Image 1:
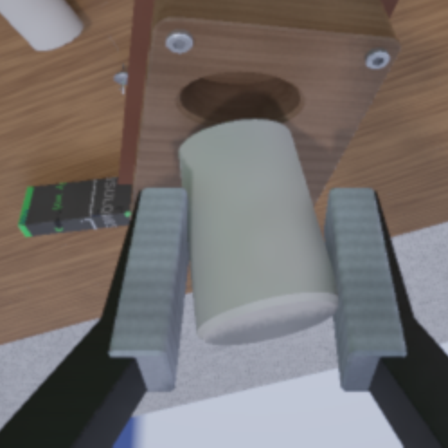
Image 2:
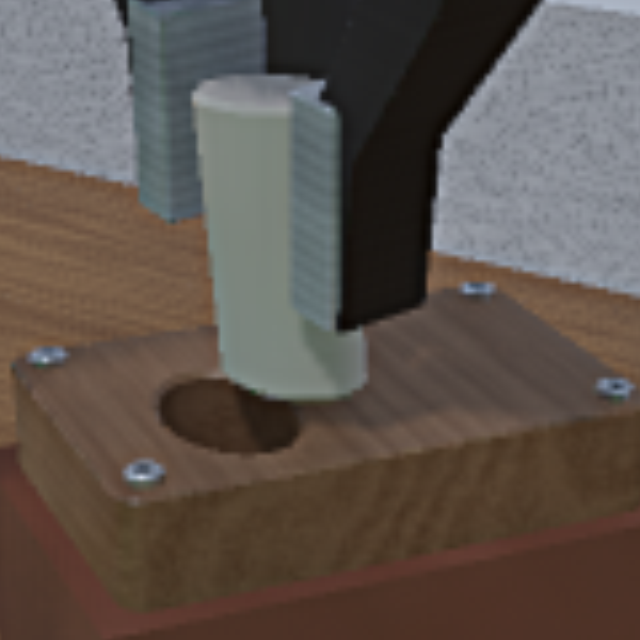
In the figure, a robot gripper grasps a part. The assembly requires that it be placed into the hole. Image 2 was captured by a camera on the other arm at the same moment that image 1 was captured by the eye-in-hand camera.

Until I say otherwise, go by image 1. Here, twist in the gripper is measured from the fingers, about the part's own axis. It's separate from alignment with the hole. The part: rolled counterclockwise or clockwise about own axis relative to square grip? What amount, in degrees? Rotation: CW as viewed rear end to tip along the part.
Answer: 0.2 deg clockwise

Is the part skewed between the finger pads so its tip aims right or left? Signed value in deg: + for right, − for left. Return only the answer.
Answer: -11.4

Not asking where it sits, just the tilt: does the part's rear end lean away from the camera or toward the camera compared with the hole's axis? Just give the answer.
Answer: toward

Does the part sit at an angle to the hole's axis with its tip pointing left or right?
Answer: left

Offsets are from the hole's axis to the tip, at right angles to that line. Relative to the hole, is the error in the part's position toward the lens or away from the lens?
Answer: Away from the lens

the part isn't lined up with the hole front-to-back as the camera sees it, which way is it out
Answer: back, away from the camera

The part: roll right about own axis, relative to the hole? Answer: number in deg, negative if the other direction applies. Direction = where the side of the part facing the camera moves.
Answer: -12.2
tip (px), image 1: (235, 141)
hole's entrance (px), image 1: (241, 102)
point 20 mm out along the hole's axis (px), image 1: (249, 178)
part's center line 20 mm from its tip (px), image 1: (250, 216)
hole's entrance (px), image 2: (228, 410)
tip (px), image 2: (293, 377)
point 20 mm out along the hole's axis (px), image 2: (225, 278)
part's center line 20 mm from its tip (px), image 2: (281, 242)
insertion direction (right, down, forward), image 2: [-0.02, 0.85, 0.53]
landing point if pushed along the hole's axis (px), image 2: (293, 398)
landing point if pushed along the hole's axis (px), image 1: (234, 129)

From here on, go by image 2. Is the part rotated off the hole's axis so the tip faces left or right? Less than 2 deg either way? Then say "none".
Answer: right

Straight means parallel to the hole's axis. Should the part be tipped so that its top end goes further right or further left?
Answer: right
